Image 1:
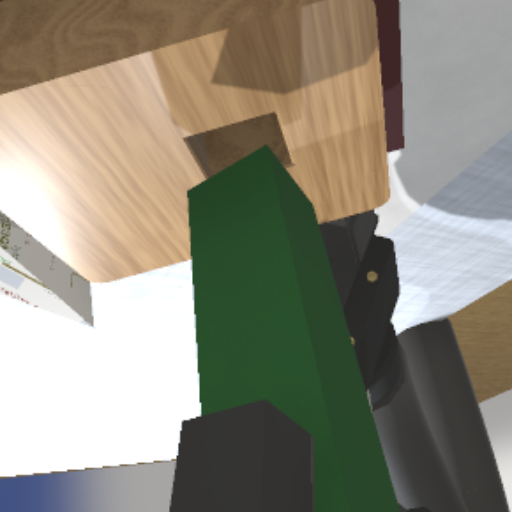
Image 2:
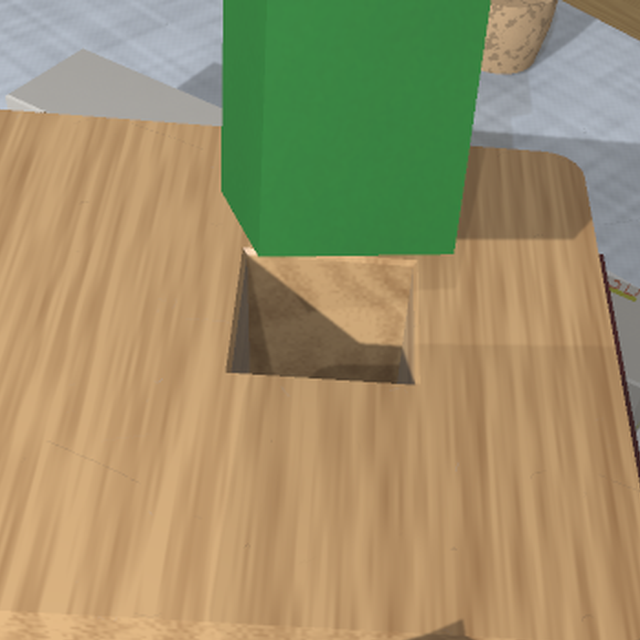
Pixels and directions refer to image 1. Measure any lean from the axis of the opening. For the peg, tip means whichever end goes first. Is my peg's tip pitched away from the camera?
Yes.
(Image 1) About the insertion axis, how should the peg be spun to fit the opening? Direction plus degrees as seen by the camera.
CW 16°
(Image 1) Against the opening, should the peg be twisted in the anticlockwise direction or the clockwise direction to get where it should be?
clockwise
